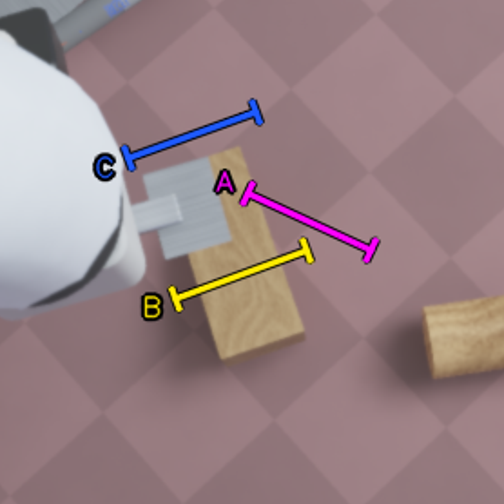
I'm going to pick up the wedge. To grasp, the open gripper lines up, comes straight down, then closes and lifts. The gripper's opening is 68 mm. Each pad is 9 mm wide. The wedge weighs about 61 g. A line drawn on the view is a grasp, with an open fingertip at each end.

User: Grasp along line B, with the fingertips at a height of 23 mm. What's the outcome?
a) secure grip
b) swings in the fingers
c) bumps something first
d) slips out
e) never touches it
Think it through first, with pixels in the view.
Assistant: Open fingertips: [175, 298] and [306, 250]
Way in: clear.
The fingers overlap it by 8 mm from their tips.
Width at the pads: 40 mm
Once gripped, the pads press on it head-on.
Weight: about 61 g
Center of mass: [241, 279], 1 mm horizontally from the middle of where it's gripped
The pads can hold that.
Answer: a
